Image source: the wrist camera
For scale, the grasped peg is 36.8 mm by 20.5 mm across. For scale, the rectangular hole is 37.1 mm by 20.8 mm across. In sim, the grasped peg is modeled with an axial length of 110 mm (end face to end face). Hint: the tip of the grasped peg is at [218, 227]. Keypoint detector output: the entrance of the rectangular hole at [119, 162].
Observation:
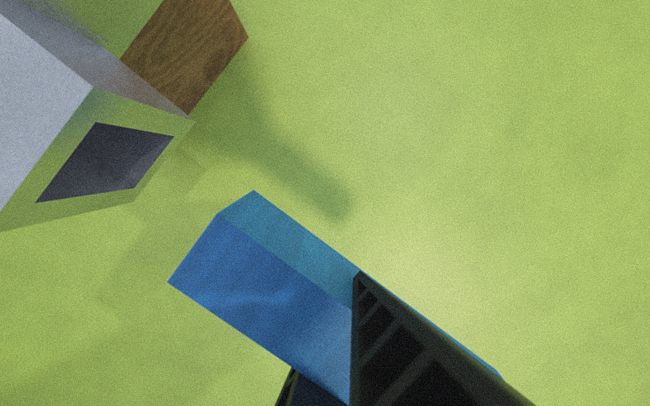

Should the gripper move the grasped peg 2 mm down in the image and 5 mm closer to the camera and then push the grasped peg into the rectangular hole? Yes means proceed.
No. Twist the grasped peg 4.1° clockwise, as seen from its rear end. Then make that move, and push it straight in.
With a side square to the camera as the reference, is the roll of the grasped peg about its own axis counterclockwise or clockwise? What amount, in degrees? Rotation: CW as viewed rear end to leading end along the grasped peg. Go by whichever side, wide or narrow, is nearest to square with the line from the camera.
counterclockwise, 22.7°
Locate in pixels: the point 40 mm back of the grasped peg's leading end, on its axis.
[330, 308]
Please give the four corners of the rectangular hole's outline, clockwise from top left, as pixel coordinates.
[95, 121], [174, 136], [134, 188], [34, 203]
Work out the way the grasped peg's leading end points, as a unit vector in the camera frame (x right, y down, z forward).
[-0.79, -0.60, -0.11]
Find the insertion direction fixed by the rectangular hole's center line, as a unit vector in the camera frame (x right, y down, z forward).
[-0.77, -0.63, -0.11]
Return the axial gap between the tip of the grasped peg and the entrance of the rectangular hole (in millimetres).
29 mm
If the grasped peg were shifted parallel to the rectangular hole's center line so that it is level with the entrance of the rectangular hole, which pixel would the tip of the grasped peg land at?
[131, 161]
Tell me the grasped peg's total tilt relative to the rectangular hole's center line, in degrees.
2.1°
